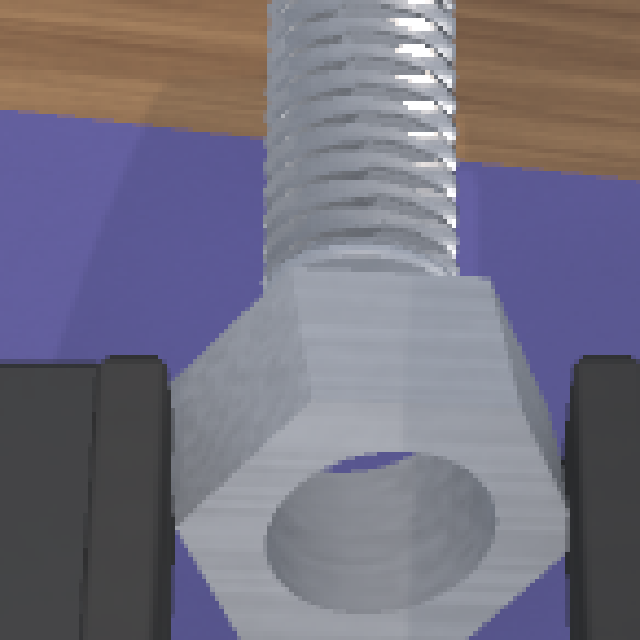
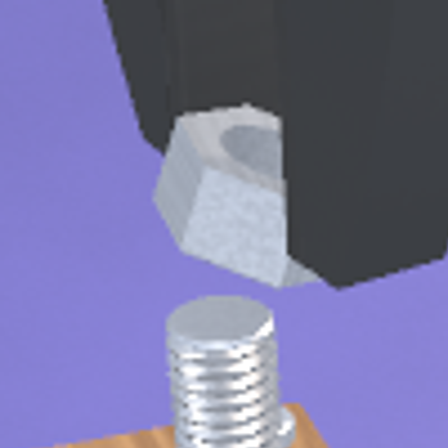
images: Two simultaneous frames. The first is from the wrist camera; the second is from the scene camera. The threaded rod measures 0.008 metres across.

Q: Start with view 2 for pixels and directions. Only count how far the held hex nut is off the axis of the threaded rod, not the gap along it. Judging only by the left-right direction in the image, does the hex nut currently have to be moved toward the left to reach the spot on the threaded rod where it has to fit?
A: Yes
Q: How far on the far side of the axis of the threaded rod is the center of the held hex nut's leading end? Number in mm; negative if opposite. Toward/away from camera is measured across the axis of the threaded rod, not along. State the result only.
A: 1.4
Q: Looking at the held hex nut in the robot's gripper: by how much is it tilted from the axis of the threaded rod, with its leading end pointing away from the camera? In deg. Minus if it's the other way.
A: -1
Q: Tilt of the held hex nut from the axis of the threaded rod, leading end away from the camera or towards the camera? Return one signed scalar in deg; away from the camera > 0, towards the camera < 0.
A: -1
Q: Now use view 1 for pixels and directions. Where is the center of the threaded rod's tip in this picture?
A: (360, 301)
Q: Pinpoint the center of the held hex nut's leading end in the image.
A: (356, 394)
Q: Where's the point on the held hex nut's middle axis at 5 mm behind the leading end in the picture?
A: (374, 495)
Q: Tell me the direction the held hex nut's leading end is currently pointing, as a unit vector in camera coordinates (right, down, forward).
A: [-0.14, -0.54, 0.83]
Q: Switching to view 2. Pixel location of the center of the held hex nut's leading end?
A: (249, 240)
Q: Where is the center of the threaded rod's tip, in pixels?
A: (220, 318)
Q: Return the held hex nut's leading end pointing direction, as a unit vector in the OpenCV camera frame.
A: [-0.31, 0.79, 0.53]
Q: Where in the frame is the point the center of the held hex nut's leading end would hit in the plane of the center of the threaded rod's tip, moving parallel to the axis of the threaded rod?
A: (253, 307)
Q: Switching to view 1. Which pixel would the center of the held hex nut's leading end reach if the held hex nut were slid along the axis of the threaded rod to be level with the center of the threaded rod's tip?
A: (356, 266)
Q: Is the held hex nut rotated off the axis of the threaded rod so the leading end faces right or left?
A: left
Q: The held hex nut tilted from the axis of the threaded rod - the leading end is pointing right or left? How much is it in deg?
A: 8° left
